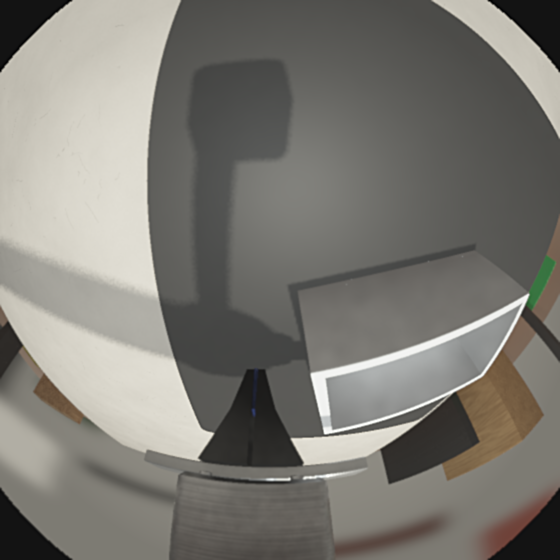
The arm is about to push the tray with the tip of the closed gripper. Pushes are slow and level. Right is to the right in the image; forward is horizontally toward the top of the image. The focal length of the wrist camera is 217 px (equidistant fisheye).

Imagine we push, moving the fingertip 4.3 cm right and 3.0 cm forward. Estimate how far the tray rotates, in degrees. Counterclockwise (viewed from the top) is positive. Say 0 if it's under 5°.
-15
